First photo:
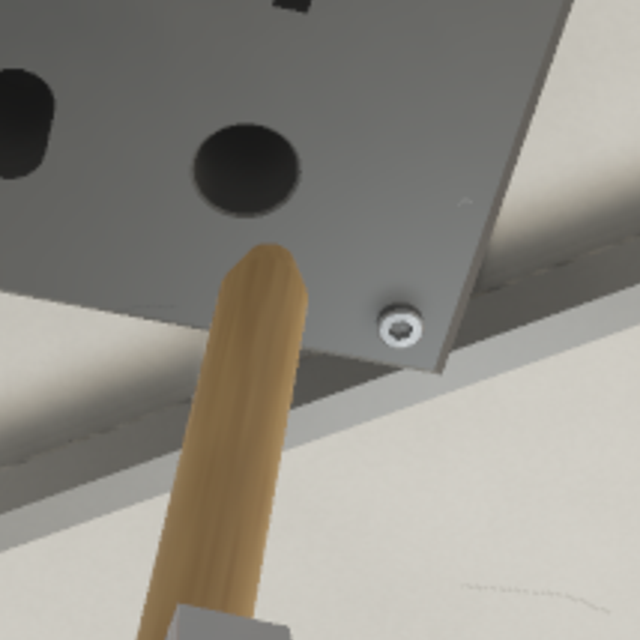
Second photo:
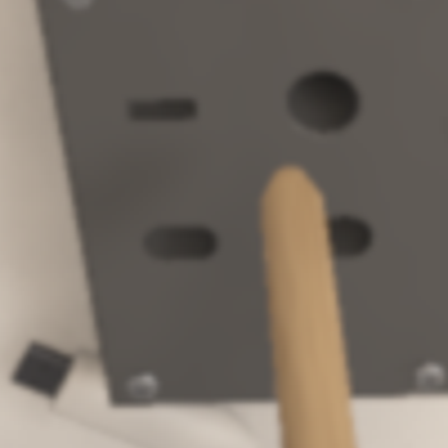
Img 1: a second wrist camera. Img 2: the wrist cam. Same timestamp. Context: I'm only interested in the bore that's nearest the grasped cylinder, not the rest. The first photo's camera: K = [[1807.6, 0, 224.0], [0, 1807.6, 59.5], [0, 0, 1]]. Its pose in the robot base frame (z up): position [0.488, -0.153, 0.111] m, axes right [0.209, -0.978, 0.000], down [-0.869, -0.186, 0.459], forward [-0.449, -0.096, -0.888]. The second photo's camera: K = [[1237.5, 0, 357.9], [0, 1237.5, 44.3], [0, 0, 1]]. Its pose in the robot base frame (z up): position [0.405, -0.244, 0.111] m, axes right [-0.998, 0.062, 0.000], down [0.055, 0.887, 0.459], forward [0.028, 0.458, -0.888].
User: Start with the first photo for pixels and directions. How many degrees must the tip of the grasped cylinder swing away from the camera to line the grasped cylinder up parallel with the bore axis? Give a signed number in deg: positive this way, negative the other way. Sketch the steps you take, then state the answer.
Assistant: If it were straight, the grasped cylinder would be seen about 34° from end-on
It's seen about 39° from end-on
Its tail end leans 39 - 34 = 5° away from the camera, so its tip points toward the camera
So: 5

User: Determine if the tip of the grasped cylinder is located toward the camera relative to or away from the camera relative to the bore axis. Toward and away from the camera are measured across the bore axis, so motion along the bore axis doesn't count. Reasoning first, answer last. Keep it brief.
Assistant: The first photo: tip at (270,262), bore at (245,171)
The second photo: tip at (288,180), bore at (322,103)
Let g be the gap along the axis, d the offset away from the first photo's camera, and s the offset to the right in the first photo
s ≈ 1.7 mm
In the first photo it looks 6.7 mm out along the axis: 0.51 g + 0.86 d - 0.01 s = 6.7
In the second photo it looks 8.3 mm out along the axis: 0.5 g - 0.31 d - 0.81 s = 8.3
Solving: g = 17.7 mm, d = -2.7 mm
So: toward
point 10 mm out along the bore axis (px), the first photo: (247,237)
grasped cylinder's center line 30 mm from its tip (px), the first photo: (205,579)
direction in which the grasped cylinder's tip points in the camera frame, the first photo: [0.15, -0.53, 0.84]
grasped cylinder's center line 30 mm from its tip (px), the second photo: (314,407)
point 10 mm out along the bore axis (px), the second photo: (320,148)
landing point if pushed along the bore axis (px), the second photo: (296,97)
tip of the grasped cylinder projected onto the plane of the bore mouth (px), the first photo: (265,141)

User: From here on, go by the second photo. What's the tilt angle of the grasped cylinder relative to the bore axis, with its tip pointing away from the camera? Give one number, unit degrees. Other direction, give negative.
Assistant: -6

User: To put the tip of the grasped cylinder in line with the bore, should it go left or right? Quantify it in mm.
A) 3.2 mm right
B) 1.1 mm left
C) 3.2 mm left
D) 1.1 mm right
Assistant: A
